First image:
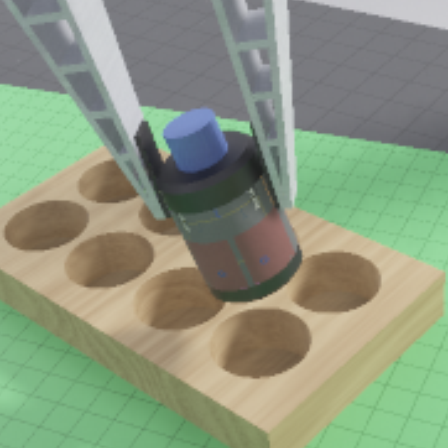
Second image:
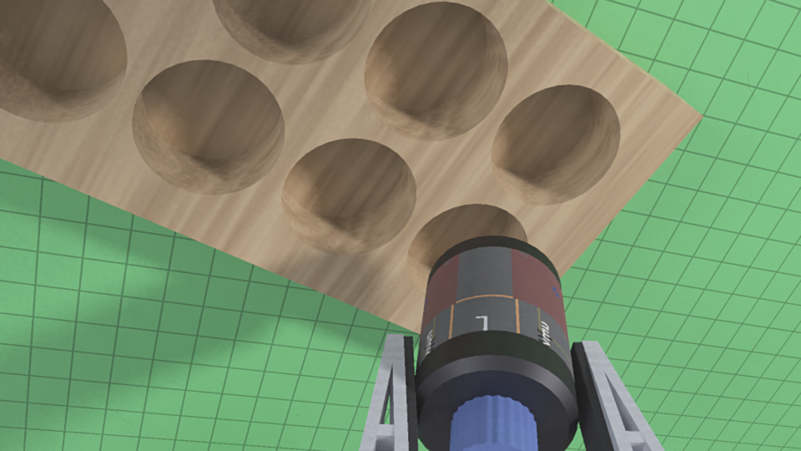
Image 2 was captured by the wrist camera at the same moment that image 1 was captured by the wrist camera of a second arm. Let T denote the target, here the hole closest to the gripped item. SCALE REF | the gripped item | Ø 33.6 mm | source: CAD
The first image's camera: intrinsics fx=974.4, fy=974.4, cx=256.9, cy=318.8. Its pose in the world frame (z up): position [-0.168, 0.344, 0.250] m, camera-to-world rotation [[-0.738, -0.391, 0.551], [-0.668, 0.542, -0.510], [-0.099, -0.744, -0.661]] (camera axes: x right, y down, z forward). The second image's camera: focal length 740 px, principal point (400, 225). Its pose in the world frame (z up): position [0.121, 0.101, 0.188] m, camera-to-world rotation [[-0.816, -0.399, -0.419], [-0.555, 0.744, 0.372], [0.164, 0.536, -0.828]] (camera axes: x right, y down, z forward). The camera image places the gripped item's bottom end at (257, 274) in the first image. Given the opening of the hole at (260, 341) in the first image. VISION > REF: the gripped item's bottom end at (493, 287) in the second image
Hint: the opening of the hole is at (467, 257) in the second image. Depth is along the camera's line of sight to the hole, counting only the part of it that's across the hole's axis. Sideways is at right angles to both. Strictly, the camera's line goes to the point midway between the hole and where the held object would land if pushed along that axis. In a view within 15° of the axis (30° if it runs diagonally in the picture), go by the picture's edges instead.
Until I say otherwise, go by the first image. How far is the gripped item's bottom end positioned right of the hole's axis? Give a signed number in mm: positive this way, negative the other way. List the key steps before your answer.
Leading end at (257, 274), hole at (260, 341)
Gap along the axis ≈ 24.0 mm
Pushed straight in, it lands at (264, 327)
Its miss has a component of 5.7 px right
Scale that way ≈ 2.87 px/mm
Offset = 5.7 / 2.87 = 2.0 mm
Answer: 2.0

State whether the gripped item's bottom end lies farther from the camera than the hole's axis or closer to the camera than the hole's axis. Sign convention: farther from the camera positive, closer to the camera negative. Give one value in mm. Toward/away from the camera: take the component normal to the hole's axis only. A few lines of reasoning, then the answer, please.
The first image: leading end at (257, 274), hole at (260, 341)
The second image: leading end at (493, 287), hole at (467, 257)
Let g be the gap along the axis, d the offset away from the first image's camera, and s the offset to the right in the first image
s ≈ 2.0 mm
In the first image it looks 22.5 mm out along the axis: 0.73 g + 0.68 d = 22.5
In the second image it looks 9.5 mm out along the axis: 0.62 g - 0.78 d + 0.11 s = 9.5
Solving: g = 24.1 mm, d = 7.2 mm
Answer: 7.2

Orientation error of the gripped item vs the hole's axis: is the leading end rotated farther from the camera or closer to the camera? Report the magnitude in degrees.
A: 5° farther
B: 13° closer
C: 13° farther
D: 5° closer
D
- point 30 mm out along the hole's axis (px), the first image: (251, 274)
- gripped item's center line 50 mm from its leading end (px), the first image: (199, 148)
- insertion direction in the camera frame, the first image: [0.10, 0.74, 0.66]
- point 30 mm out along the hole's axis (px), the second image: (496, 325)
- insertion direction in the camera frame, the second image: [-0.16, -0.54, 0.83]
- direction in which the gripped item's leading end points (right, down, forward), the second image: [0.11, -0.51, 0.85]
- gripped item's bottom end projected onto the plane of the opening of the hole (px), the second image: (470, 235)
